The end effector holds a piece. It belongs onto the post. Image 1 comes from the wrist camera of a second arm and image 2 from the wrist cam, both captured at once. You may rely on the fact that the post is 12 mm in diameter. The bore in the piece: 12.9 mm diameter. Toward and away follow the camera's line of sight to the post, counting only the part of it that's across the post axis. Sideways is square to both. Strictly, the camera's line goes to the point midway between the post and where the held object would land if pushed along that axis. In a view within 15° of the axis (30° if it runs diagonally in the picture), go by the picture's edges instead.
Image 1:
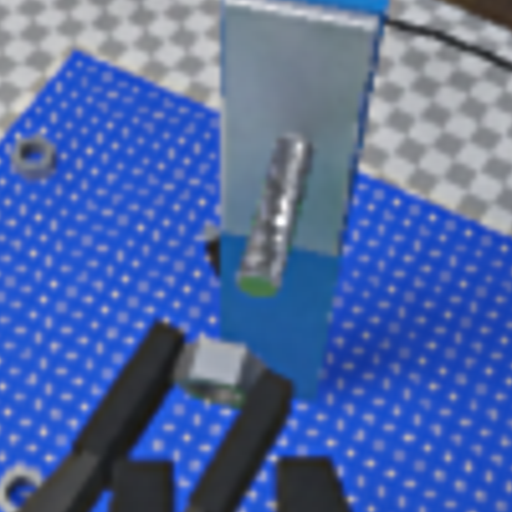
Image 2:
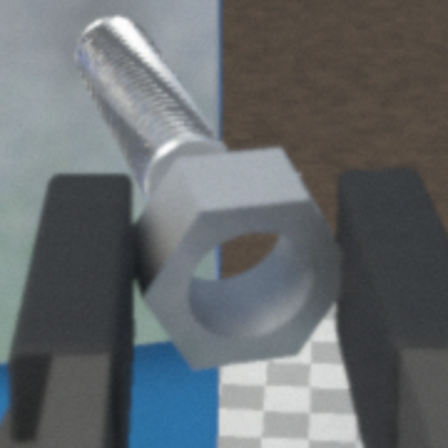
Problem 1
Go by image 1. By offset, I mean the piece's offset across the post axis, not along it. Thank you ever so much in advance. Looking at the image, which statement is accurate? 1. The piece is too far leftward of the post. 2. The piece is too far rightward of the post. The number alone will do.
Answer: 1

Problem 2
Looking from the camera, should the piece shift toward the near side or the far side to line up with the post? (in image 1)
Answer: Far side

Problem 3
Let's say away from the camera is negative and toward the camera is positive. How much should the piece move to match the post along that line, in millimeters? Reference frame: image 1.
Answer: -5.6 mm

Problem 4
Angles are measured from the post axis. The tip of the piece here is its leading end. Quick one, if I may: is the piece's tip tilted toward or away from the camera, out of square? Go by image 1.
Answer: Toward

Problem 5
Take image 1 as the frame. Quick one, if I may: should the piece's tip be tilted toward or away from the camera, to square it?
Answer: Away

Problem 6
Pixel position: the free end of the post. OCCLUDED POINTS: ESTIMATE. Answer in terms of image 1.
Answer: (257, 286)

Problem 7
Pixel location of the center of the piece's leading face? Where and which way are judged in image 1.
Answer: (224, 354)

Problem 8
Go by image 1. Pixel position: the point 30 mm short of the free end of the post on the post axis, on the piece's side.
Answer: (229, 386)

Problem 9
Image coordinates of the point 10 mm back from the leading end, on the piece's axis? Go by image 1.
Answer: (214, 392)

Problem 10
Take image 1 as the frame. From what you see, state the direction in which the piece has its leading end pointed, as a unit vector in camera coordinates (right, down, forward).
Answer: [0.25, -0.90, 0.37]

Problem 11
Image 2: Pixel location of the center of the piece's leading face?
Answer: (224, 229)

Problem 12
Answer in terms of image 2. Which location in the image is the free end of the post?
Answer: (190, 181)

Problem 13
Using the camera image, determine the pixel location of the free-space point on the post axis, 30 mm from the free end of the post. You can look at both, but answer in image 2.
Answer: (261, 299)

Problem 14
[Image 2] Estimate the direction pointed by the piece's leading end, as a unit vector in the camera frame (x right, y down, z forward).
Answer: [-0.25, -0.40, 0.88]

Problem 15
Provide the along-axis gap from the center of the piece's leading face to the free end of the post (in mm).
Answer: 24.8 mm

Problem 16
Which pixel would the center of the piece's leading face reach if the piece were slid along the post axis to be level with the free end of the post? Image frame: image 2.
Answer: (169, 139)

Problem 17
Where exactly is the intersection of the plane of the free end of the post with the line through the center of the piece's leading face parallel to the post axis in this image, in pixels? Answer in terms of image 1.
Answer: (247, 272)

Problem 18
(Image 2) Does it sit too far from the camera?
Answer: No.
